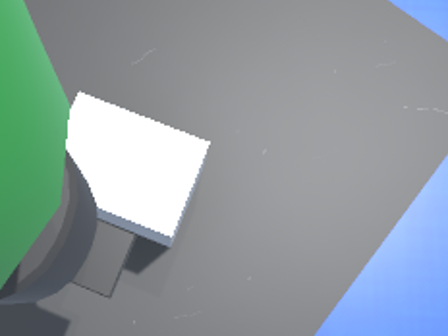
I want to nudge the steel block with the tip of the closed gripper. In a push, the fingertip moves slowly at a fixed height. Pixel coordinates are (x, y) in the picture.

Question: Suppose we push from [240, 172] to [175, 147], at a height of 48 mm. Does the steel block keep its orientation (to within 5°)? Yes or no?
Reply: No
